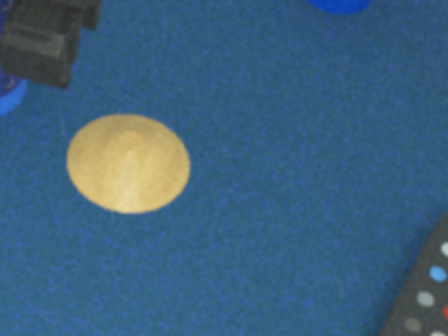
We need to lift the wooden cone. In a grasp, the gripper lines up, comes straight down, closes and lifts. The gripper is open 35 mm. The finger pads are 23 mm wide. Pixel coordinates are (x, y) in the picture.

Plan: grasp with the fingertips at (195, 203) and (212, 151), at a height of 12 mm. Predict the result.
The fingers miss it, and close on air.
